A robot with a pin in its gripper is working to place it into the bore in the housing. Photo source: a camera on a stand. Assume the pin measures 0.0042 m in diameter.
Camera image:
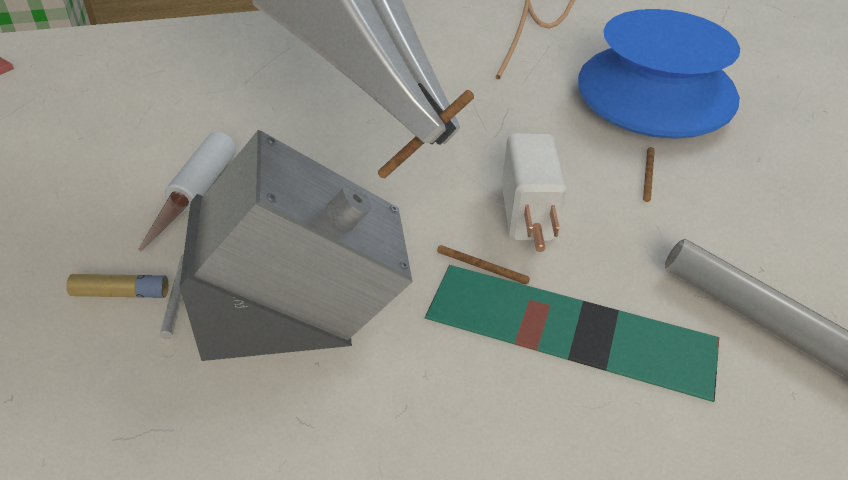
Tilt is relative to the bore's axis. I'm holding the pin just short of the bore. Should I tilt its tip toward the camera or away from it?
Away from the camera.
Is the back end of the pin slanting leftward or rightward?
It slants rightward.
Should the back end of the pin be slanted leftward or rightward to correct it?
It should be slanted leftward.
